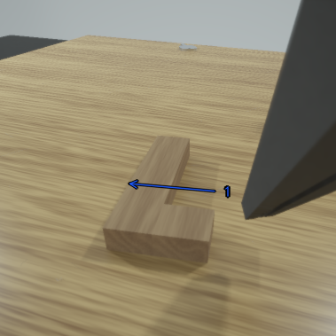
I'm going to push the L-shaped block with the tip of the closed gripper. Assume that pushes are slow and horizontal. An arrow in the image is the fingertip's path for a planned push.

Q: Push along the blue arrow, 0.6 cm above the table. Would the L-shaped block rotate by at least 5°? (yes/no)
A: yes
